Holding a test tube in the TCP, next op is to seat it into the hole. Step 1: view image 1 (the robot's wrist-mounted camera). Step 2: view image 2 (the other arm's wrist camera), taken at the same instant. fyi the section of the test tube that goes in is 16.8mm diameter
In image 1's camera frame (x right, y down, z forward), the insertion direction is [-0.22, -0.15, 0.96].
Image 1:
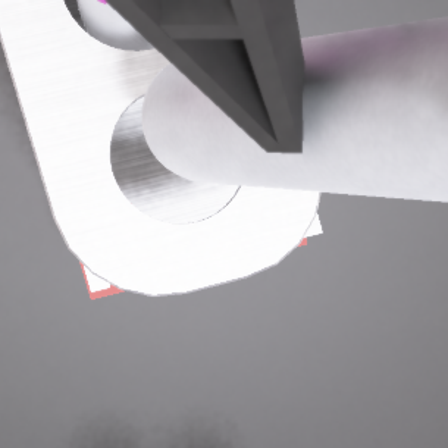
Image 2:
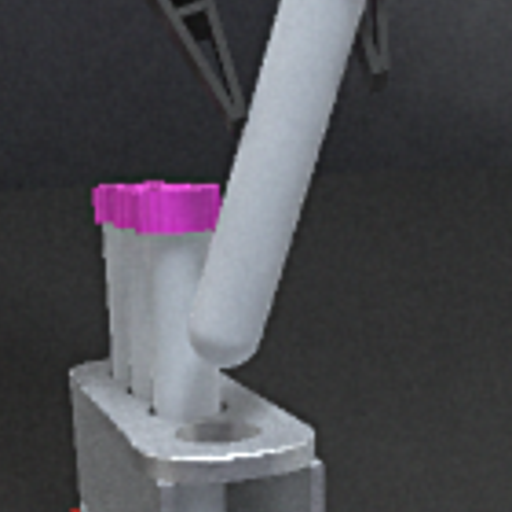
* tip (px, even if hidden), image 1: (183, 119)
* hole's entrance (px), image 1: (179, 155)
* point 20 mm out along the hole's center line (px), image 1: (184, 150)
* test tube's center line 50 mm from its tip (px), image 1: (359, 113)
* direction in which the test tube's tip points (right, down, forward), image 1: [-0.52, -0.17, 0.83]
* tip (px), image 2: (214, 364)
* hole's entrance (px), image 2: (217, 432)
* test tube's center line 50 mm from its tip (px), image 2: (279, 146)
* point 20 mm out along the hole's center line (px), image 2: (213, 345)
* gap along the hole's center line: 15 mm
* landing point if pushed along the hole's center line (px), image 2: (217, 427)
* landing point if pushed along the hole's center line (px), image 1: (179, 125)

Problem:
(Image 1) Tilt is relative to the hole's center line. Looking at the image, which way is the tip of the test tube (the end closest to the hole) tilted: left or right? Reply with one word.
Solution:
left

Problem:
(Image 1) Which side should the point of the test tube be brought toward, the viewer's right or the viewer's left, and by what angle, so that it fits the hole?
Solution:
The viewer's right, 19°

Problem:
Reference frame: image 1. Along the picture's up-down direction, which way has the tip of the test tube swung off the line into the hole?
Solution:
Upward

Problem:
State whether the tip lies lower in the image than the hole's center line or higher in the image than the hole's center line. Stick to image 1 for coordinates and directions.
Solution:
higher

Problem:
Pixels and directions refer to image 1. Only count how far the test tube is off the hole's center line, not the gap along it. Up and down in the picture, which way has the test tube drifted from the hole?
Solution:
Up
